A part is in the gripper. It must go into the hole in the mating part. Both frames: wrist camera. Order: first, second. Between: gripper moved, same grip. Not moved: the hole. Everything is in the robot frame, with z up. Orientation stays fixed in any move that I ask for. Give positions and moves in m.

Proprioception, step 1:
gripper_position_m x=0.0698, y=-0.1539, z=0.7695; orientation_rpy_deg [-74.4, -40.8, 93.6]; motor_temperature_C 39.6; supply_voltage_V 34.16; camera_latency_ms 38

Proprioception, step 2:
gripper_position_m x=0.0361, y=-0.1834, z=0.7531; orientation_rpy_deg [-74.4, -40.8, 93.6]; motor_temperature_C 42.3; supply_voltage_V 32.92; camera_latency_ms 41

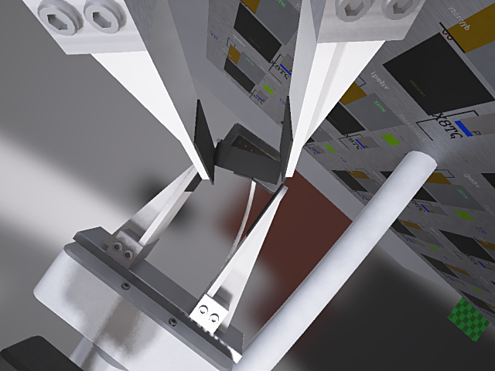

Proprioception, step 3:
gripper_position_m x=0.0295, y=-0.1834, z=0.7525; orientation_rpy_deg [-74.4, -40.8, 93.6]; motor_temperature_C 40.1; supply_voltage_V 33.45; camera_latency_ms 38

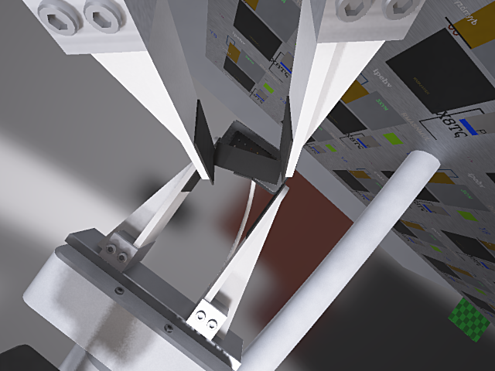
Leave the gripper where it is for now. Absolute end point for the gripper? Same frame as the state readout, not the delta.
x=0.0295, y=-0.1834, z=0.7525
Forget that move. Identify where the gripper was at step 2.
x=0.0361, y=-0.1834, z=0.7531
